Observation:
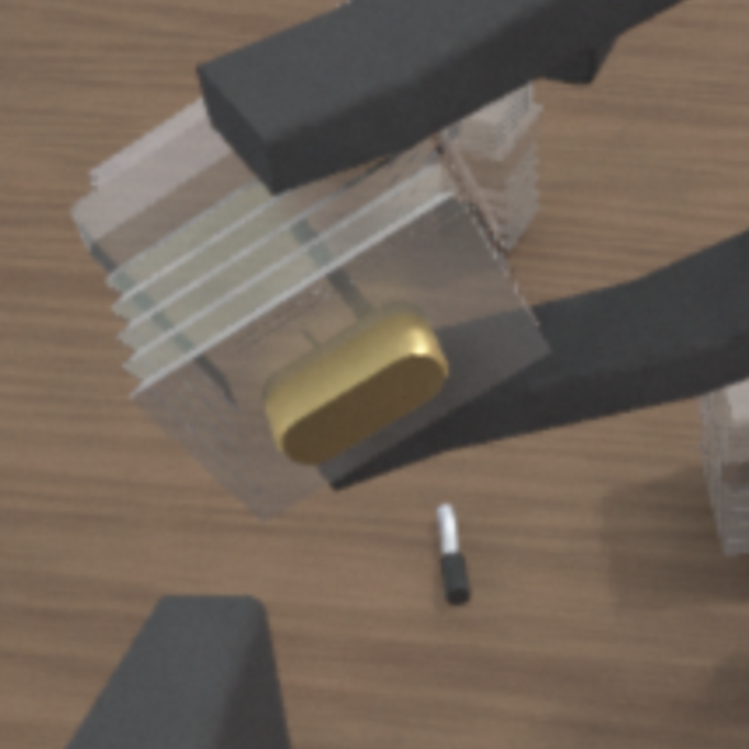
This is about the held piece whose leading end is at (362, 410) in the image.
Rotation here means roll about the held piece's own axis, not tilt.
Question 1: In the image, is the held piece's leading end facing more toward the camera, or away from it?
toward

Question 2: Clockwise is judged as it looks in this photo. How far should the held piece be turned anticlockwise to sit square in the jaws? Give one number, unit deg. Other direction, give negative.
-24

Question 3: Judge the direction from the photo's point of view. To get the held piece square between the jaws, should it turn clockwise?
yes

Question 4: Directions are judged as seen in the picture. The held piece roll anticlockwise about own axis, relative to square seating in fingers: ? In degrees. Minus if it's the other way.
24

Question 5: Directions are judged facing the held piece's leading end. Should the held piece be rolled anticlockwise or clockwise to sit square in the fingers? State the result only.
clockwise
